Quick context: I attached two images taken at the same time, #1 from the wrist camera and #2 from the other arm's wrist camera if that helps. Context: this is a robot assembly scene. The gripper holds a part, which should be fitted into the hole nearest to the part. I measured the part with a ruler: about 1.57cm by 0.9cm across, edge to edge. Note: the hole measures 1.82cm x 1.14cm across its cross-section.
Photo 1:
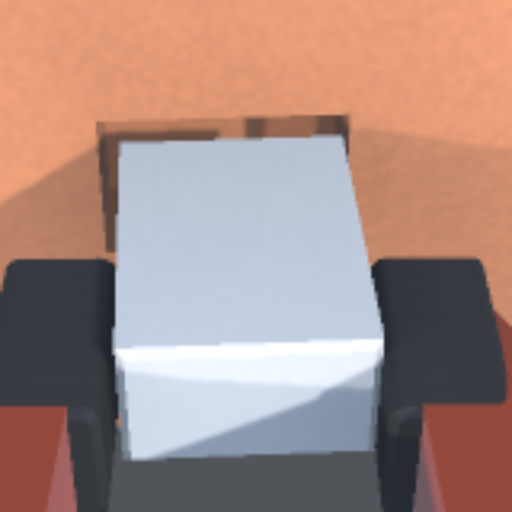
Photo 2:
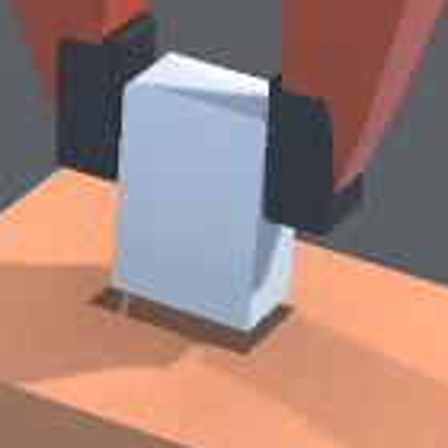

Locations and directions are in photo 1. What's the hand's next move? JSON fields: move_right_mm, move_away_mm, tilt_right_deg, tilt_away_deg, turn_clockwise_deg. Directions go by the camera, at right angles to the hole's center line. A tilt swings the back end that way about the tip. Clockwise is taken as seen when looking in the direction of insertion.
{"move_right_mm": -0.5, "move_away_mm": 0.5, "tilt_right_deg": 0, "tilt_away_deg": 0, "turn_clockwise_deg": 0}
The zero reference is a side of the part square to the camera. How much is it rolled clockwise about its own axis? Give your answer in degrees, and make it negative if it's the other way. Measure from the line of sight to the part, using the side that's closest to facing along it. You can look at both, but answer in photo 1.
4
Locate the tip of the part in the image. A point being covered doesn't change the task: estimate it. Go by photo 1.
(231, 189)
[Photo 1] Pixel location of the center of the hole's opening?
(224, 186)
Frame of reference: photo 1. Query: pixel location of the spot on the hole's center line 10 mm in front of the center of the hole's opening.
(229, 265)
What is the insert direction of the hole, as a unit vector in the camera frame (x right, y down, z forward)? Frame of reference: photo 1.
[-0.04, -0.65, 0.76]
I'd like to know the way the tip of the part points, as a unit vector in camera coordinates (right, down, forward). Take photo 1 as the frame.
[-0.04, -0.66, 0.75]
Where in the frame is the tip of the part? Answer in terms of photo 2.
(198, 294)
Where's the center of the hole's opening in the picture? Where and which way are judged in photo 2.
(191, 305)
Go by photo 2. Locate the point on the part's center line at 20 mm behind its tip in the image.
(213, 120)
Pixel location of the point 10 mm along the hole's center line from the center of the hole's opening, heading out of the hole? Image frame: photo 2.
(198, 219)
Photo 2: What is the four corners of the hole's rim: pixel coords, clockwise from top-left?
(86, 303), (140, 258), (295, 308), (244, 355)
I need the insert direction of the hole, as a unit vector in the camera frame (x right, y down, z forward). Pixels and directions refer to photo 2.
[-0.06, 0.88, 0.47]
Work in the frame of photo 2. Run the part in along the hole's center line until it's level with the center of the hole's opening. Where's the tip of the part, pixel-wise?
(197, 305)
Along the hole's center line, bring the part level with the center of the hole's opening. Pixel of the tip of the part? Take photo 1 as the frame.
(230, 180)
